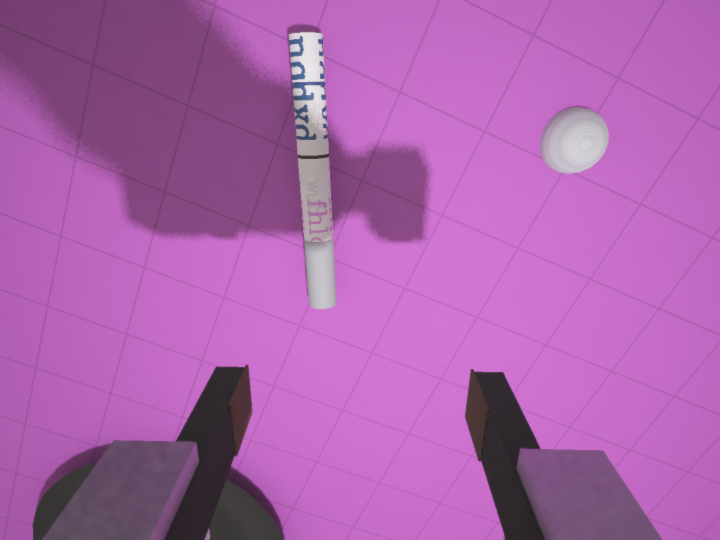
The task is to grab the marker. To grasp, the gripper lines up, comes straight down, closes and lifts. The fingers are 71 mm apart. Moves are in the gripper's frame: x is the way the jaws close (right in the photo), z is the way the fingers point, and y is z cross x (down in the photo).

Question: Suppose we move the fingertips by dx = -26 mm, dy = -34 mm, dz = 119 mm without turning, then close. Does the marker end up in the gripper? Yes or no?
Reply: Yes

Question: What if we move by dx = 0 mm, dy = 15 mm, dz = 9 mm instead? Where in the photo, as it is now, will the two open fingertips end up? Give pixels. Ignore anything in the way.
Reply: (259, 408) and (457, 412)

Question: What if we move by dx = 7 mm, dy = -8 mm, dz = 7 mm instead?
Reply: (275, 357) and (486, 362)

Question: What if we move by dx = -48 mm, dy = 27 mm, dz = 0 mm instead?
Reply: (118, 449) and (320, 453)

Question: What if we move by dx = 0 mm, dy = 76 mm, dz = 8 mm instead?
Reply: (268, 532) and (443, 536)

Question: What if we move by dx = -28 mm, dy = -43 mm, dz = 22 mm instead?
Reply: (172, 240) and (383, 244)

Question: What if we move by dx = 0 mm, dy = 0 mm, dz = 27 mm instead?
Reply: (267, 345) and (452, 349)

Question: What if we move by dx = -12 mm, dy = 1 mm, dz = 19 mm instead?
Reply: (229, 359) and (422, 362)

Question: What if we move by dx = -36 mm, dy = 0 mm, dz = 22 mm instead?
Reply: (167, 350) and (357, 354)
